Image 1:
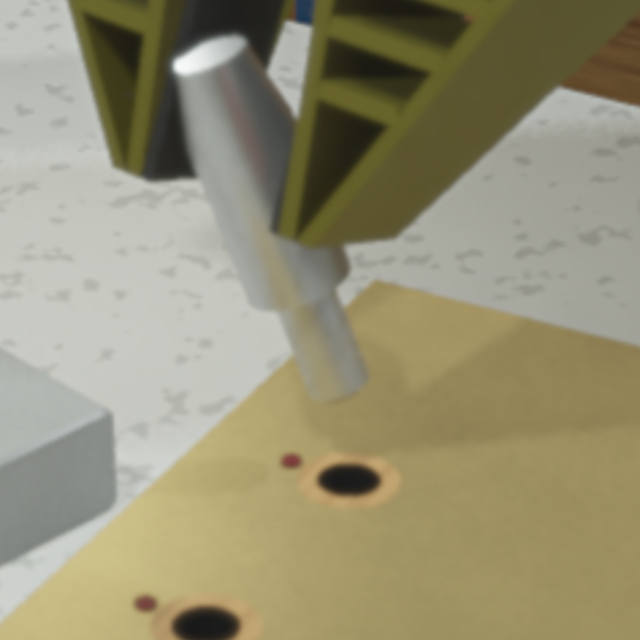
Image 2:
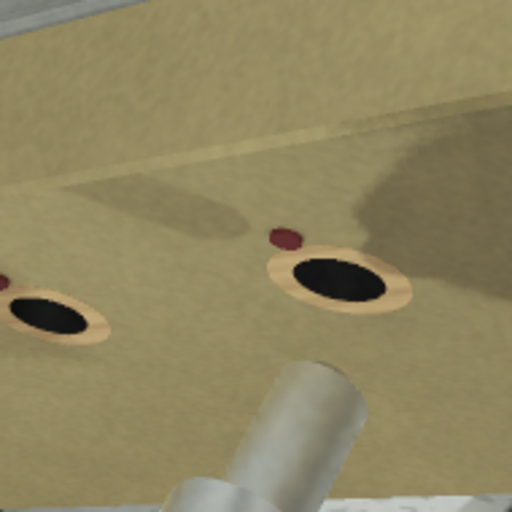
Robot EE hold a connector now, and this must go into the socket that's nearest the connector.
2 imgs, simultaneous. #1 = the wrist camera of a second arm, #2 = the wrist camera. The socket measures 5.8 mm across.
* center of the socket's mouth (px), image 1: x=348, y=480
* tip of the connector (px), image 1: x=342, y=391
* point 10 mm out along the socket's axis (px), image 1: x=349, y=381
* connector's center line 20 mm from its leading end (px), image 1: x=263, y=191
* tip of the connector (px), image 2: x=329, y=383
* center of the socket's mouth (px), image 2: x=339, y=280
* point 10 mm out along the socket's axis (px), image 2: x=313, y=436
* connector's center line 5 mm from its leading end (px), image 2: x=293, y=450
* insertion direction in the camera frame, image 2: [0.24, -0.78, 0.58]
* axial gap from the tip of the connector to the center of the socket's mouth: 7.6 mm
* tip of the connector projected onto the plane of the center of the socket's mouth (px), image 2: x=348, y=265
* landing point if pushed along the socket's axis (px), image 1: x=341, y=466
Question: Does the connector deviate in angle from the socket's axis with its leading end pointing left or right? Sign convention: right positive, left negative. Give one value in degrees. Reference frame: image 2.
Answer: 16
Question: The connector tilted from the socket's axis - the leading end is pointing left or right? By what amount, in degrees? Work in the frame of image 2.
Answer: 16° right
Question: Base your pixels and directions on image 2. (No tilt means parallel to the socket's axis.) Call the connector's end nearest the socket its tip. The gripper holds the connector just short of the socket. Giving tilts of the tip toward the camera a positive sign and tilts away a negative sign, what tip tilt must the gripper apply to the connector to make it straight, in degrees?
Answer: +11°
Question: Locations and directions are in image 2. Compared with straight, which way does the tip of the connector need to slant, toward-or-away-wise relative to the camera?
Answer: Toward the camera
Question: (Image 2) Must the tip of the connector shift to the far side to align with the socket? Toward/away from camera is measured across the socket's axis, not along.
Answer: yes
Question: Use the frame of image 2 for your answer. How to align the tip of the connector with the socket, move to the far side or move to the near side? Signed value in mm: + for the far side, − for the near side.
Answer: 2.3
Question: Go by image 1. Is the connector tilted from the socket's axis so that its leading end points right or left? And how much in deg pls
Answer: 19° right
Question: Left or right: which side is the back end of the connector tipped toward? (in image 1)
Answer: Left
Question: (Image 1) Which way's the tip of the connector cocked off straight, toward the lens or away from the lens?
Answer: Toward
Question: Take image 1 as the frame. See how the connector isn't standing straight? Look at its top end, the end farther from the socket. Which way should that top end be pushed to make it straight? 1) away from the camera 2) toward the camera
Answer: 2
